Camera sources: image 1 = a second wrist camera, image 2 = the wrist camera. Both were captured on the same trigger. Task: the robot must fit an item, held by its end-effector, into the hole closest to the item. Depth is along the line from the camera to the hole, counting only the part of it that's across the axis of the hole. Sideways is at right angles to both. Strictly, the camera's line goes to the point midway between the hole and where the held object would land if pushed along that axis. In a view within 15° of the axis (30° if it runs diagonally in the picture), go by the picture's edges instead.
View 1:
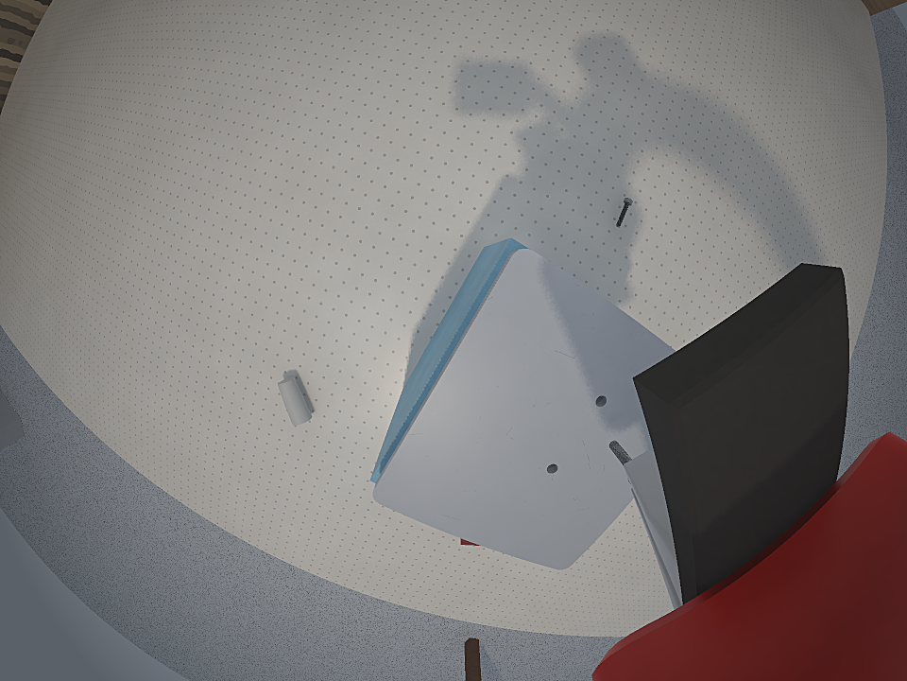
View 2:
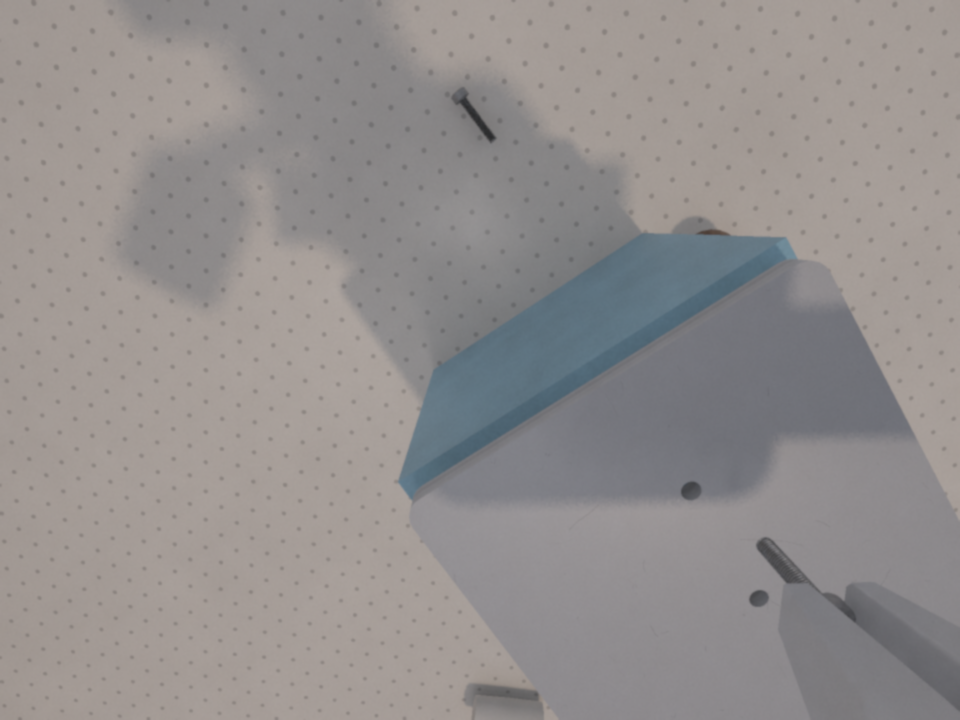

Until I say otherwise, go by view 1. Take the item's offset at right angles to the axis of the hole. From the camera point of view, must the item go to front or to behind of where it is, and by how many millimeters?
To front, 7 mm

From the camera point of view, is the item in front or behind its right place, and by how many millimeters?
Behind, 7 mm
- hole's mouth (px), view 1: [601, 401]
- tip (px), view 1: [613, 444]
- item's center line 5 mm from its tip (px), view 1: [619, 452]
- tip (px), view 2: [764, 544]
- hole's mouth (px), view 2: [691, 491]
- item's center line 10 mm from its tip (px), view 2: [796, 580]
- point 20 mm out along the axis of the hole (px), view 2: [738, 549]
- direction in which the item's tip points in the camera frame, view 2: [0.00, -0.23, 0.97]
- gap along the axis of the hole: 13 mm
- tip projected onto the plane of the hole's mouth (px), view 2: [731, 508]
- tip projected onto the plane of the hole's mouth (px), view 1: [598, 426]
